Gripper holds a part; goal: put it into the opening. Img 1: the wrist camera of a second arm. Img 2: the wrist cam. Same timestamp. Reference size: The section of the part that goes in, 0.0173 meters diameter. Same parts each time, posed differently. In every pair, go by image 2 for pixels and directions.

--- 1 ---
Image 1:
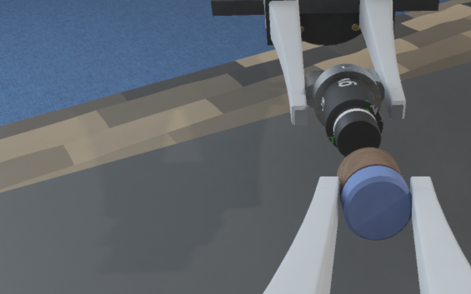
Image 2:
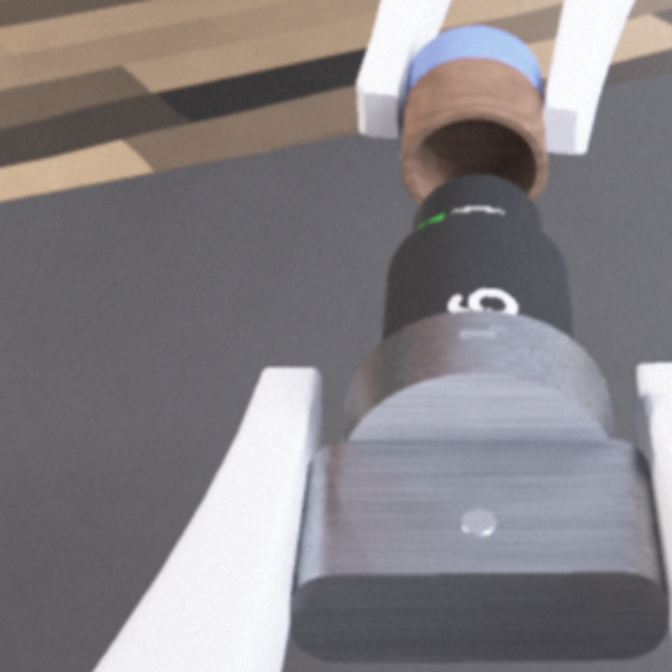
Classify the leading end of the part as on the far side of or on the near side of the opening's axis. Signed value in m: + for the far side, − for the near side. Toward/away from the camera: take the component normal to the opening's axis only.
-0.0054

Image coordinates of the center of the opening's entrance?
x=474, y=169

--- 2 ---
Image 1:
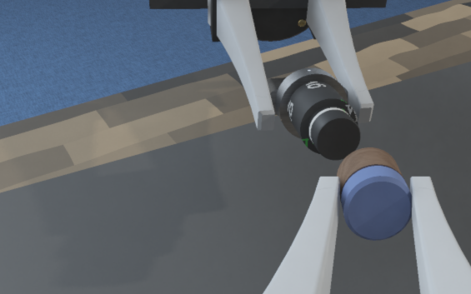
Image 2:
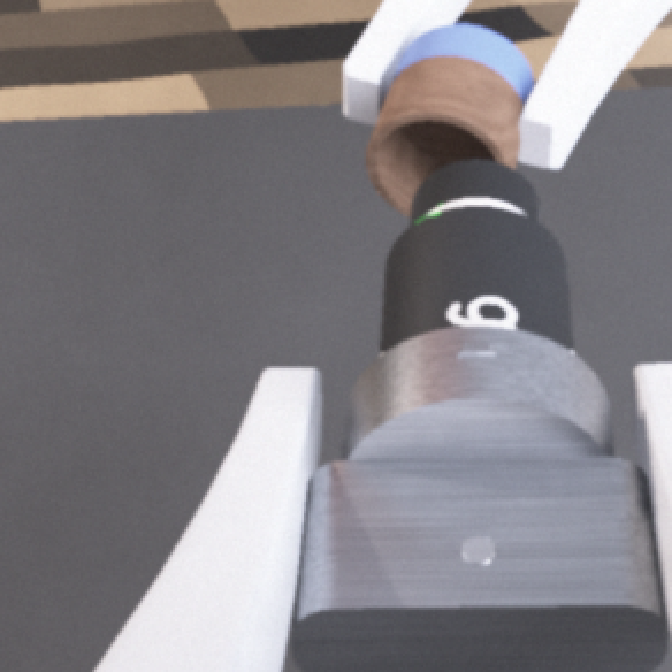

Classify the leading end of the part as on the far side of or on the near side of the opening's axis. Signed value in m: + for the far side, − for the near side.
-0.0094

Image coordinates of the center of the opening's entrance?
x=437, y=171

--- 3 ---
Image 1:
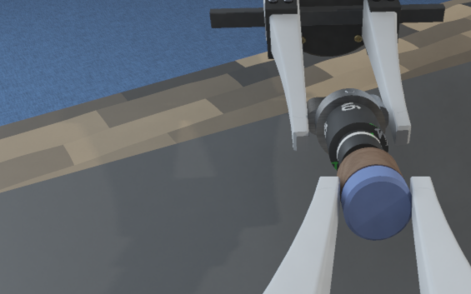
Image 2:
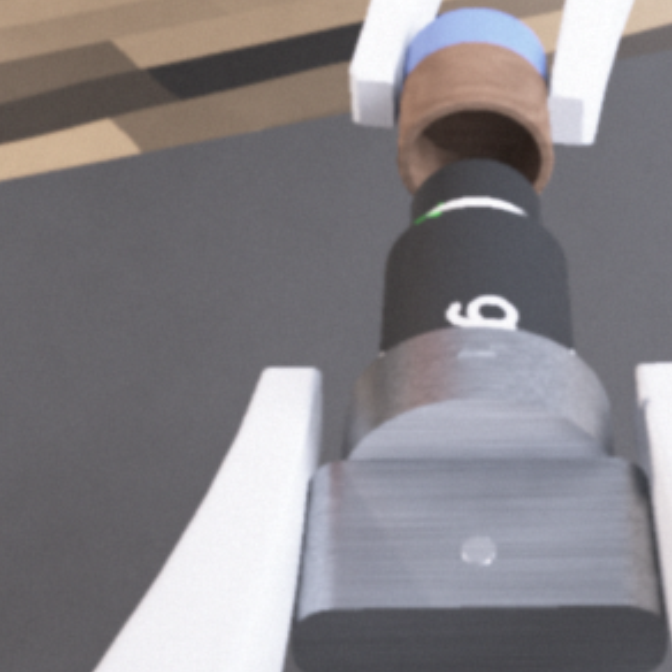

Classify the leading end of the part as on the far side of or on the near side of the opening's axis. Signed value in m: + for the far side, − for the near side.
0.0000

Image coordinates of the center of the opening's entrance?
x=475, y=162

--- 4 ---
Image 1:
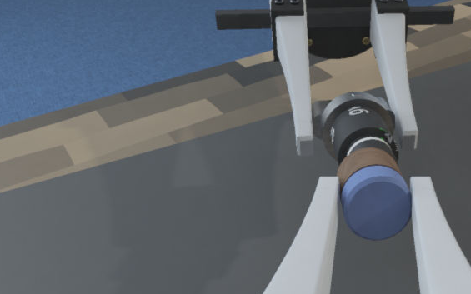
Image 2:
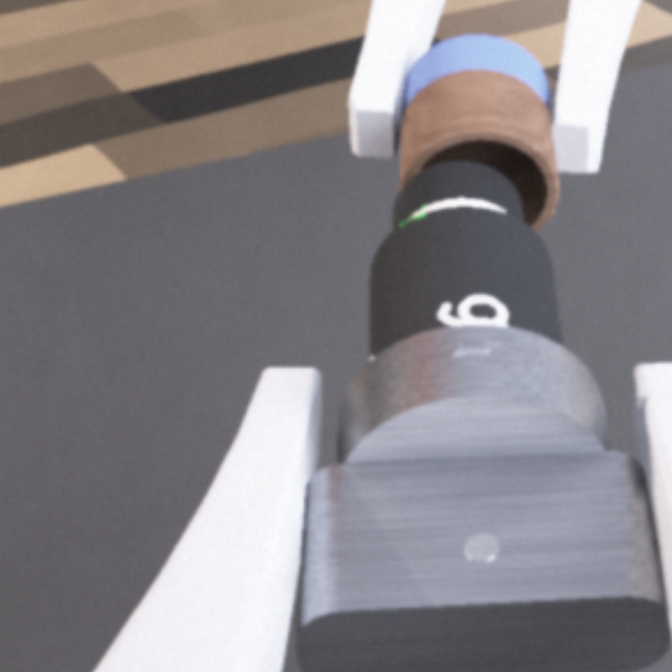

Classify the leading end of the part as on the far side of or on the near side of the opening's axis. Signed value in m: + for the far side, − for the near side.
-0.0002

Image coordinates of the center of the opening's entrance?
x=479, y=194

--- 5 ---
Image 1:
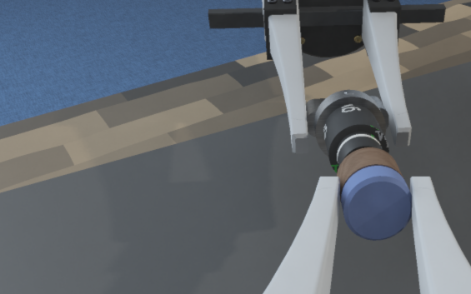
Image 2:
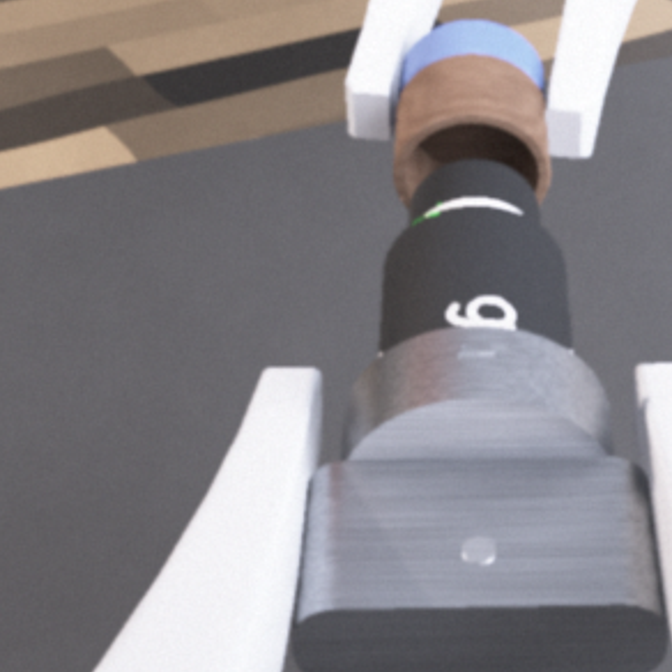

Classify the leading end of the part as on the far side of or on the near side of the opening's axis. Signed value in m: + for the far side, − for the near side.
-0.0002

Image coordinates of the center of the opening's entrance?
x=472, y=176

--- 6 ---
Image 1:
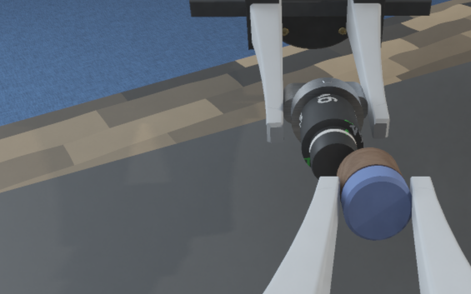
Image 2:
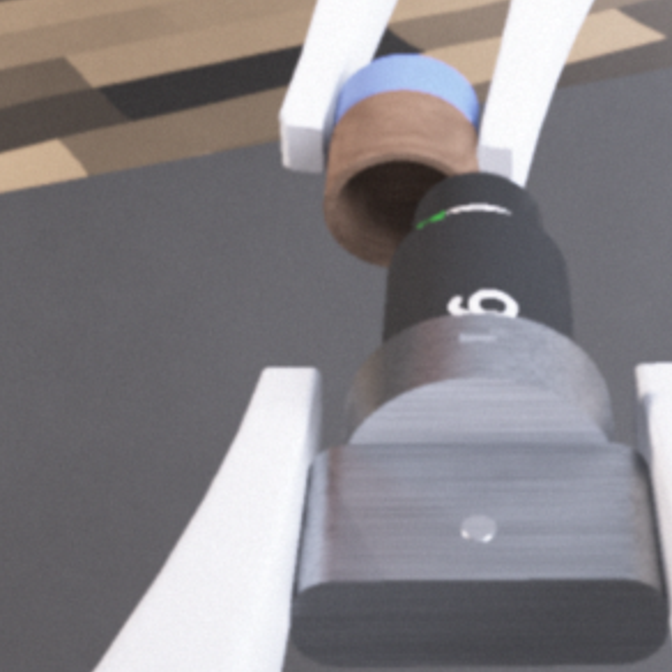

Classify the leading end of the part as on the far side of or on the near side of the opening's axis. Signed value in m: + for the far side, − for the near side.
-0.0030

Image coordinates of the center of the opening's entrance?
x=401, y=212
